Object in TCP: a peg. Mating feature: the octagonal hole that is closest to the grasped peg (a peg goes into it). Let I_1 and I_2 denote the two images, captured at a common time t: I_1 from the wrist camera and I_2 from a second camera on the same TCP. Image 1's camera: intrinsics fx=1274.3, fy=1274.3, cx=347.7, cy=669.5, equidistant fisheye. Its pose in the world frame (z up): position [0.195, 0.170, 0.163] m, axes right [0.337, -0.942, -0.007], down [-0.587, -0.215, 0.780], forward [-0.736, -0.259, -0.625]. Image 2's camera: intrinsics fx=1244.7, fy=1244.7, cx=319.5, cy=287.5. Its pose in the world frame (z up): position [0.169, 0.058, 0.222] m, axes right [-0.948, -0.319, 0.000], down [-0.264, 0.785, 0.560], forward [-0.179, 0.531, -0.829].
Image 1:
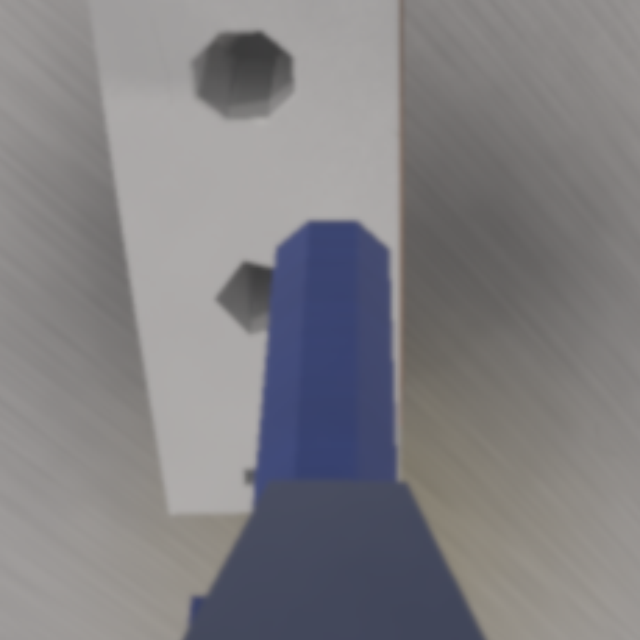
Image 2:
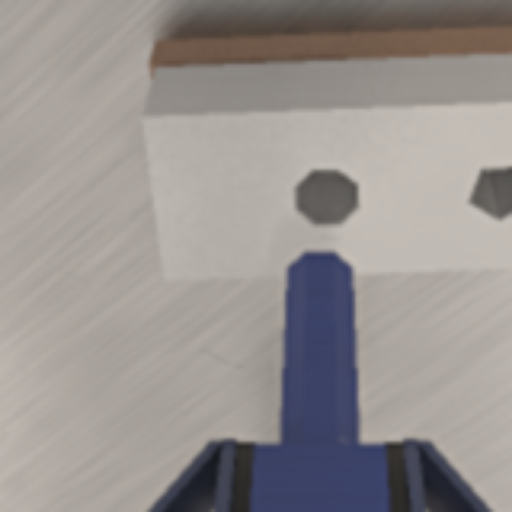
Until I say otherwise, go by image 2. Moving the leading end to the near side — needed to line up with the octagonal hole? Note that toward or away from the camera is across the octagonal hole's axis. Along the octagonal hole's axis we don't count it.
no

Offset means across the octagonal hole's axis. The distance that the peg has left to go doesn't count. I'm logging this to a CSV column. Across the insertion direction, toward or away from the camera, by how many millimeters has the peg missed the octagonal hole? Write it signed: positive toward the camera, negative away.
11

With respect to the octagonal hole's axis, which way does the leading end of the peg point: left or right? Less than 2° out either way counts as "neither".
neither
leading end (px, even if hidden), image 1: (332, 264)
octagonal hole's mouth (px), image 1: (244, 77)
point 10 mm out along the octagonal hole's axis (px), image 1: (237, 116)
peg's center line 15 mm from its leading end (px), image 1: (329, 372)
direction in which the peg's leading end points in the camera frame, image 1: [0.01, -0.78, 0.63]
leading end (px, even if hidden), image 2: (319, 277)
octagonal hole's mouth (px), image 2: (327, 198)
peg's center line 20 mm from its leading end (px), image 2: (319, 361)
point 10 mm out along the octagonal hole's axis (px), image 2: (327, 227)
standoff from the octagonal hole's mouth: 41 mm
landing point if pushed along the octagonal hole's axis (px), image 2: (319, 145)
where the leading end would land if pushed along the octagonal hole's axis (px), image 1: (338, 68)

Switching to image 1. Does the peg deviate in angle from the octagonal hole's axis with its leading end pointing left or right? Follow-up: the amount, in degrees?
0.0°
